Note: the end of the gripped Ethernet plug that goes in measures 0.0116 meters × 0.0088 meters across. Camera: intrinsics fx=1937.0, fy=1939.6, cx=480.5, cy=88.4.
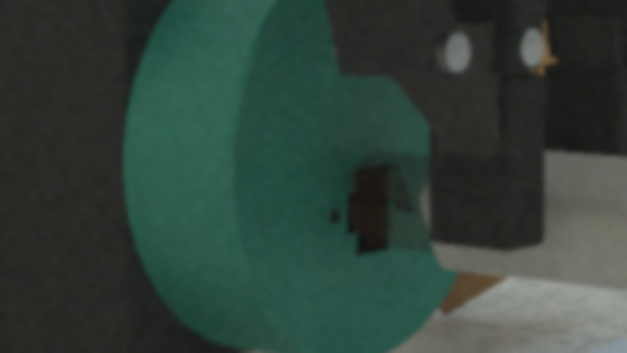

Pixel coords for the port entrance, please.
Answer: (372, 209)
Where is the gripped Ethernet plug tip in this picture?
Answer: (372, 198)
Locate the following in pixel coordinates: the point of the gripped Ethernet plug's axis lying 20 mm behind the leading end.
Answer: (486, 209)
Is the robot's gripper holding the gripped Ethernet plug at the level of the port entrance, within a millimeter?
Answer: yes
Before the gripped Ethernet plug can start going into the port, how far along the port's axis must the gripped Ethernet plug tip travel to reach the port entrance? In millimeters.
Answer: 0.3 mm
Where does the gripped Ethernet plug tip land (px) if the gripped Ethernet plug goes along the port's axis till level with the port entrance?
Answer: (370, 198)
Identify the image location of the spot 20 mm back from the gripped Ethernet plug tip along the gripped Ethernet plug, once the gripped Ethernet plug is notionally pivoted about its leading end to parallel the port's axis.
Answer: (488, 209)
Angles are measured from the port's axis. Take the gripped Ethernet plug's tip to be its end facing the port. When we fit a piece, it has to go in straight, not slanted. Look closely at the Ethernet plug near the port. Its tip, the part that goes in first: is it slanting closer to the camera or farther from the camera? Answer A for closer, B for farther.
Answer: B
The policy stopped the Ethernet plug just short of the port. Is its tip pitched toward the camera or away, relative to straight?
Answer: Its tip is pitched away from the camera.
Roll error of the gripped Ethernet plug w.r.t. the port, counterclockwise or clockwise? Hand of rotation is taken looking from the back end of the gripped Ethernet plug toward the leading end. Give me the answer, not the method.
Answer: counterclockwise
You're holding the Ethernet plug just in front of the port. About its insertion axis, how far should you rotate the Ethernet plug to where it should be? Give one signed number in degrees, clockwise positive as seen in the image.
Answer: +25°
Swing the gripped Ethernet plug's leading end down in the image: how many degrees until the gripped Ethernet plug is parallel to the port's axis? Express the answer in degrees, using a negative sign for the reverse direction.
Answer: 0
